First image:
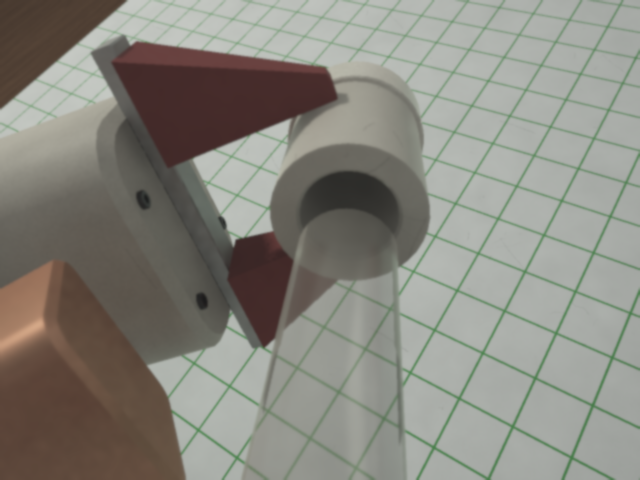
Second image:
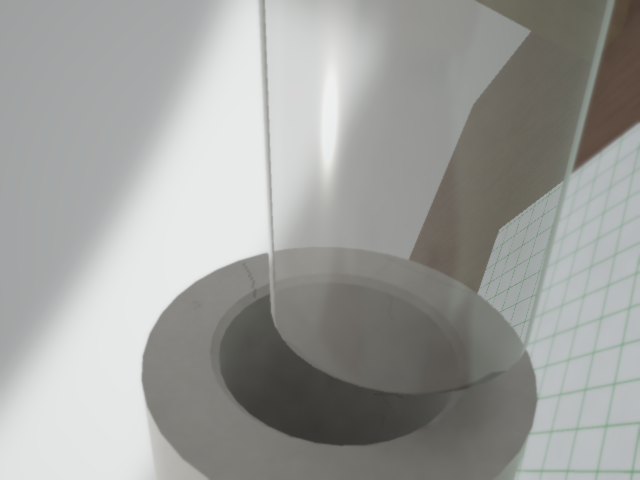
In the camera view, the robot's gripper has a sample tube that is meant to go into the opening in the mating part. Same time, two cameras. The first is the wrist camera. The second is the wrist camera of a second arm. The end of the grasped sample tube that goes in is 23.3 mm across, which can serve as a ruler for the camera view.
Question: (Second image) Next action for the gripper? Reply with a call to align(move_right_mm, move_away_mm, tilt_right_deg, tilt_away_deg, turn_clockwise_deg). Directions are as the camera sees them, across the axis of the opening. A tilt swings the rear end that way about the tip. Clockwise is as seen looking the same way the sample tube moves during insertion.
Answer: align(-5.2, 1.3, 2, 0, 0)
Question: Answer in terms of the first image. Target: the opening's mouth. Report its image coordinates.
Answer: (348, 217)
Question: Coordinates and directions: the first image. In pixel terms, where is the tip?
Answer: (347, 250)
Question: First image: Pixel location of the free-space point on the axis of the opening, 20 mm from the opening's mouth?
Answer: (344, 267)
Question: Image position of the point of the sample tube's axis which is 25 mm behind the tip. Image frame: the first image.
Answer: (340, 318)
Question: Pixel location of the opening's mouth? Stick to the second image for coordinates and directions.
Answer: (339, 343)
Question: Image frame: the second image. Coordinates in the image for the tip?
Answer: (397, 310)
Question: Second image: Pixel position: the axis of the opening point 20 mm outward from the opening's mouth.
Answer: (354, 156)
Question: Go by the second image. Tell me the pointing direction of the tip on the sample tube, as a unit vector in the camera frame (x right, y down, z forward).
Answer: [-0.01, 0.87, 0.49]
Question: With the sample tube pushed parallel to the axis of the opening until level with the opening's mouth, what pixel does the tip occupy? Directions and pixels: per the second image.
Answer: (390, 358)
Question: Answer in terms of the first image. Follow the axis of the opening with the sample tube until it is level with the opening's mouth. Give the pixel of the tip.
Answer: (348, 236)
